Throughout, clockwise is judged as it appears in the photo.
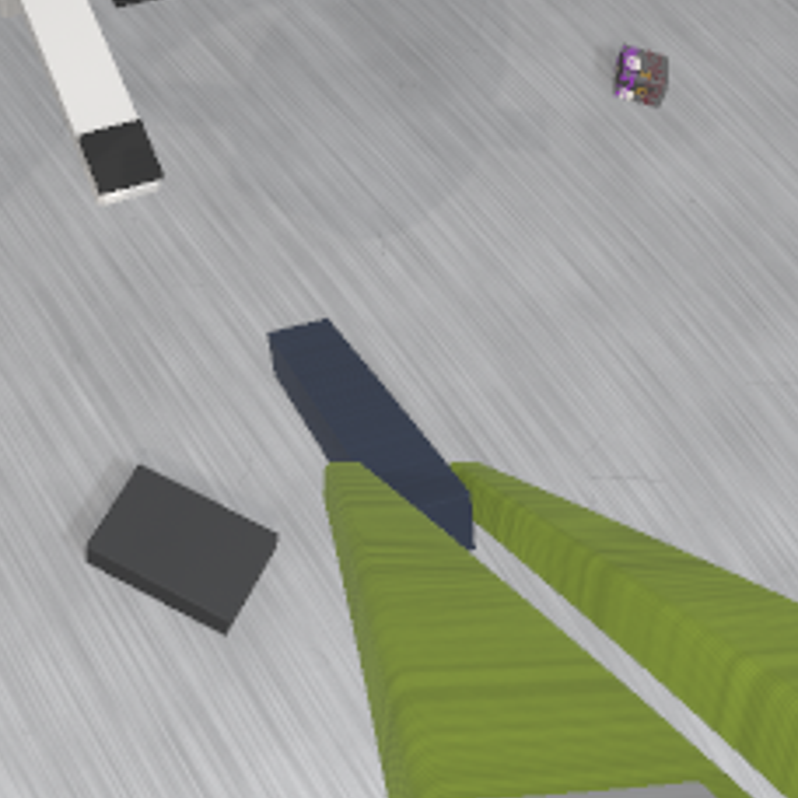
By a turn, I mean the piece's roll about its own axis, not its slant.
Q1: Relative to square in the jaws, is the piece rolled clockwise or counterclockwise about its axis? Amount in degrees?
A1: Counterclockwise, 15°
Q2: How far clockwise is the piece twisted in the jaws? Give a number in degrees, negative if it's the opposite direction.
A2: -15
